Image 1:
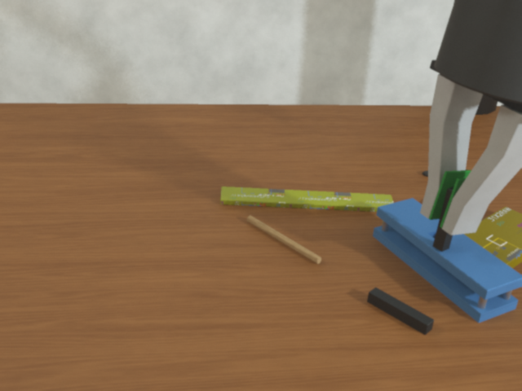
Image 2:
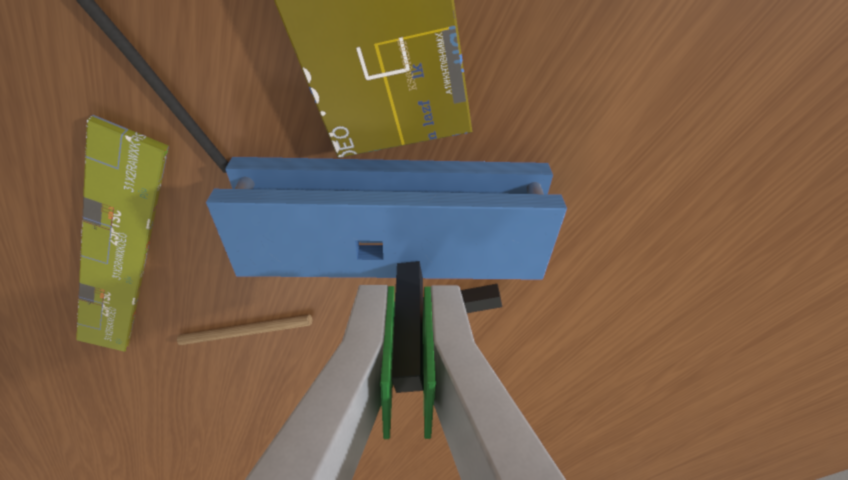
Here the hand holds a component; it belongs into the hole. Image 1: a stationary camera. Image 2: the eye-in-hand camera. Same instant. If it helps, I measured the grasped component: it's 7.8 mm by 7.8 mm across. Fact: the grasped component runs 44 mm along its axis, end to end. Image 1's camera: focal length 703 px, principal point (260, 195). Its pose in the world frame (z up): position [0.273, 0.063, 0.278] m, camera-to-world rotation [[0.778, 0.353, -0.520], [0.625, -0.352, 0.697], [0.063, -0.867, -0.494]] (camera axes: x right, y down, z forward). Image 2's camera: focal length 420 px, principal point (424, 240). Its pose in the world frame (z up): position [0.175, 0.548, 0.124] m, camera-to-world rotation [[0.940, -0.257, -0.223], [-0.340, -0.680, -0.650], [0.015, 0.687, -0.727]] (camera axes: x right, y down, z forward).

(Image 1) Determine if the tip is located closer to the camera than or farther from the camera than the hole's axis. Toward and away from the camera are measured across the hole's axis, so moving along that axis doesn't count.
Closer
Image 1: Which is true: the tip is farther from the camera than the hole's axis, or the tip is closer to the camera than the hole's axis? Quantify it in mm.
Closer, 15.5 mm
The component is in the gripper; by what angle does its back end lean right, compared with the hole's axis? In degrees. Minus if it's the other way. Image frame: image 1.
2
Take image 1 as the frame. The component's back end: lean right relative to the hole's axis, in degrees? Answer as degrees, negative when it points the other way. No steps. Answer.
2
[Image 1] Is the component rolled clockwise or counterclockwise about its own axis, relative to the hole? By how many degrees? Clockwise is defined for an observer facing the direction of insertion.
Counterclockwise, 10 degrees
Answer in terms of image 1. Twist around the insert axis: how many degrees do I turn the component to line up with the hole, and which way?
10°, clockwise
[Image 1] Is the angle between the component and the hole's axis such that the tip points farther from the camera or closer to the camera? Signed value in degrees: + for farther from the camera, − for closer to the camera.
-2
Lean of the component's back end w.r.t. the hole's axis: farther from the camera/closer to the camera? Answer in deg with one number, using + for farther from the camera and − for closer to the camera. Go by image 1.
2
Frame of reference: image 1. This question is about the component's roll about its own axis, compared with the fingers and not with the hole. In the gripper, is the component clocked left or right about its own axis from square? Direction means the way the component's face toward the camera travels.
Right
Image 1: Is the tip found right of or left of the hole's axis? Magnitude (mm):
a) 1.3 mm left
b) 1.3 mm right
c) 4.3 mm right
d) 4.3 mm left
c
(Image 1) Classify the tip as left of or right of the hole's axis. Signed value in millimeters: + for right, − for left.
4.3
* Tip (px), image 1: (440, 247)
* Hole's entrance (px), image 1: (436, 235)
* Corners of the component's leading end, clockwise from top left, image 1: (432, 246), (439, 243), (449, 249), (441, 252)
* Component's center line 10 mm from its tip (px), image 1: (444, 234)
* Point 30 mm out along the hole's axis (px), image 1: (445, 197)
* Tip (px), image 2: (410, 269)
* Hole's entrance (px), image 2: (369, 250)
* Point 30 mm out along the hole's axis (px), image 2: (361, 326)
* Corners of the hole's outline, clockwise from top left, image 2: (355, 240), (382, 240), (383, 260), (357, 259)
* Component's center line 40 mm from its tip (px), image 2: (407, 372)
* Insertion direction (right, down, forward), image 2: [-0.02, -0.69, 0.73]
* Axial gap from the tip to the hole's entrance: 0.3 mm
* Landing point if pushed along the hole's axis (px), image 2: (410, 268)
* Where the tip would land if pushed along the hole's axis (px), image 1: (440, 248)
